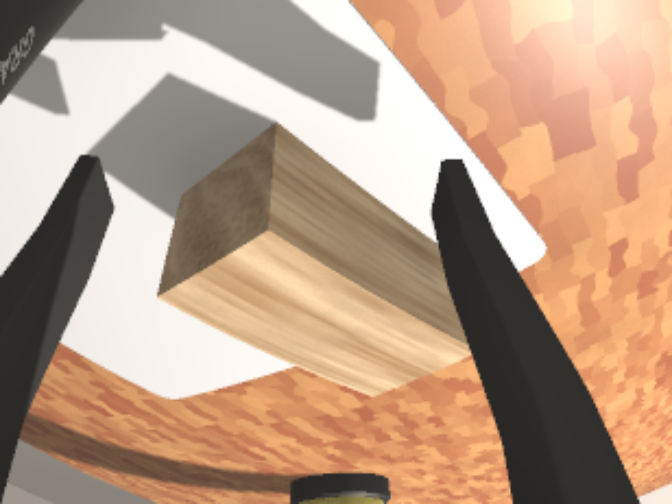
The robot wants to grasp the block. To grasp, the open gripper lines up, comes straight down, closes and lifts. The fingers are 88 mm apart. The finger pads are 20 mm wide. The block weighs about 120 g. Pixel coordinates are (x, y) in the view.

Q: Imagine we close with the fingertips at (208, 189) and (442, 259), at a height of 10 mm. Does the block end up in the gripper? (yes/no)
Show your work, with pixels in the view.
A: Way in: a finger hits the block at (443, 350).
Answer: no
